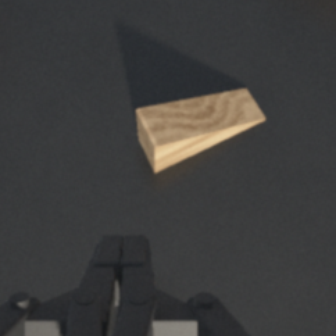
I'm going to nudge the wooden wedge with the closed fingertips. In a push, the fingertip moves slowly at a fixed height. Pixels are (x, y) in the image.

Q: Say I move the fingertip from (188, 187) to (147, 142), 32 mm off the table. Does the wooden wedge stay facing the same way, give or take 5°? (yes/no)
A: no
